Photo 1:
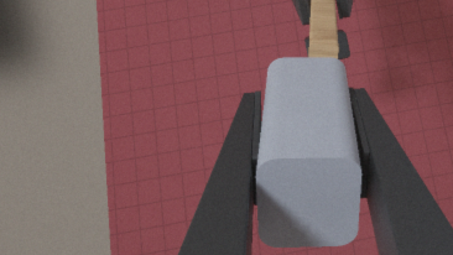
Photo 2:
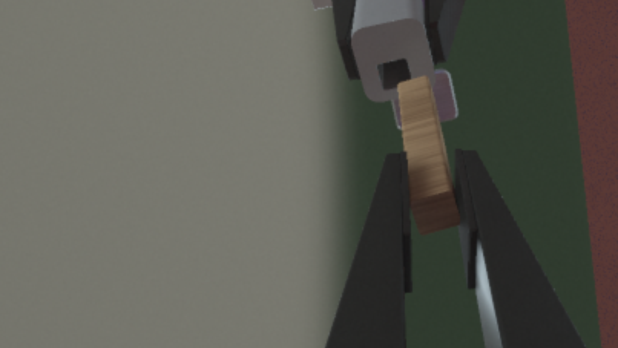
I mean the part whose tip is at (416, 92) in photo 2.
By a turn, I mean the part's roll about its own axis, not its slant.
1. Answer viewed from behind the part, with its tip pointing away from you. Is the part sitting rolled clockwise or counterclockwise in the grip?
Counterclockwise

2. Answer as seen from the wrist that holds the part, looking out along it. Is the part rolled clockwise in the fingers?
No

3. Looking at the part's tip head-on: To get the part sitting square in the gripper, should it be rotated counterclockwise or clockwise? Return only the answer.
Counterclockwise

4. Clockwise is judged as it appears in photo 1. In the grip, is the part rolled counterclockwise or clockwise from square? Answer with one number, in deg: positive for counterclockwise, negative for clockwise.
-14.6

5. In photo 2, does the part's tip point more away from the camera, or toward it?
Away
